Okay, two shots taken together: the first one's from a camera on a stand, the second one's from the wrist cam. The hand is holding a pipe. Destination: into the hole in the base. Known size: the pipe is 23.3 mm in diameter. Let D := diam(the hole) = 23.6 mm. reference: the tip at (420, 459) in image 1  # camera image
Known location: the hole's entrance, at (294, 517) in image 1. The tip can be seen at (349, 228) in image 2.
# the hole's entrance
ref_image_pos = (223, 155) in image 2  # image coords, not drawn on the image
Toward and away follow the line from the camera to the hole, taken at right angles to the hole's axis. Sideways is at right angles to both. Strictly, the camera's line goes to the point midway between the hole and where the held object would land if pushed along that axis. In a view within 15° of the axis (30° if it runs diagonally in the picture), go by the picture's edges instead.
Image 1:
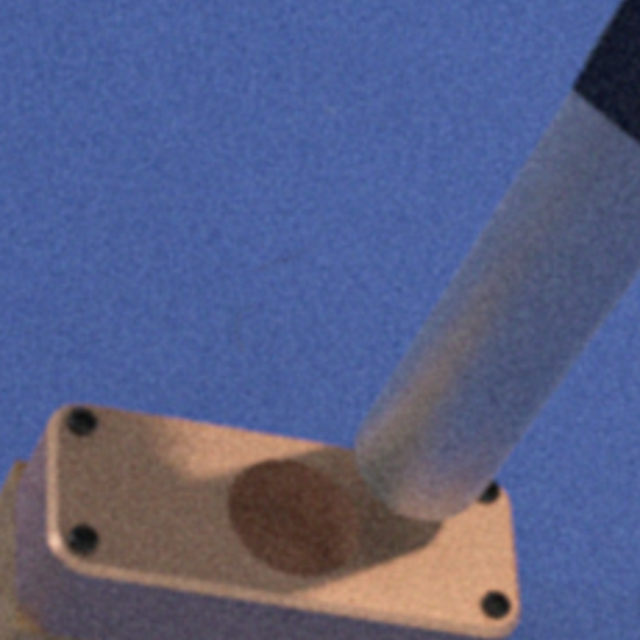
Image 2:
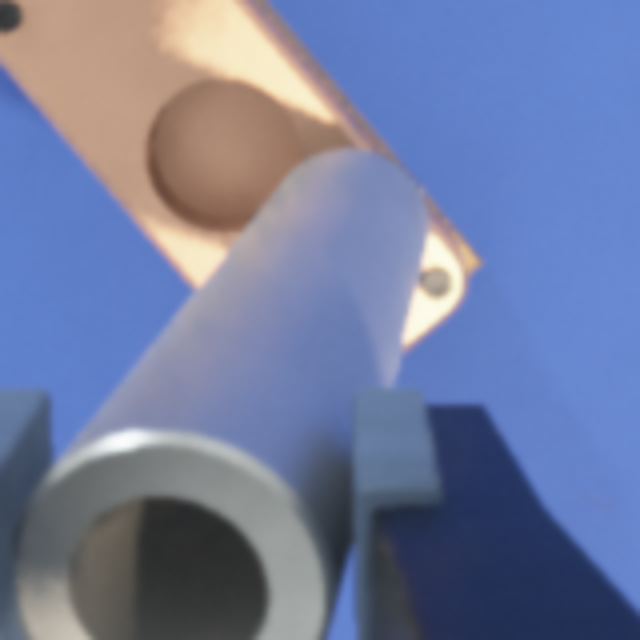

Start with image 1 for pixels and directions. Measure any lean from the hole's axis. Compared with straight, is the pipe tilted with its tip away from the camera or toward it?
It's tilted with its tip away from the camera.
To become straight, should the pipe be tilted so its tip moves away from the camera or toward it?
It should be tilted so its tip moves toward the camera.
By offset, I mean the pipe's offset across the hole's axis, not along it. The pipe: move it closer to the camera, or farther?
Closer
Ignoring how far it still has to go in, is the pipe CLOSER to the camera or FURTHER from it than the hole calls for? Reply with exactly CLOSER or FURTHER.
FURTHER
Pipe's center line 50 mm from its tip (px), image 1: (525, 303)
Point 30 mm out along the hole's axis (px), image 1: (357, 416)
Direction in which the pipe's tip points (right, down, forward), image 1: [-0.26, 0.46, 0.85]
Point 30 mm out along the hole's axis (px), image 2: (209, 184)
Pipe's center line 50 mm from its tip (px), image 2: (310, 307)
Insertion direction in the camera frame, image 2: [-0.01, 0.00, 1.00]
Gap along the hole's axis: 11 mm
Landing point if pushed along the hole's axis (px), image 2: (348, 216)
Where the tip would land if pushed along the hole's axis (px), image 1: (397, 494)
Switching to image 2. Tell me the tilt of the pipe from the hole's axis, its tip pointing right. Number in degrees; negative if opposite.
6
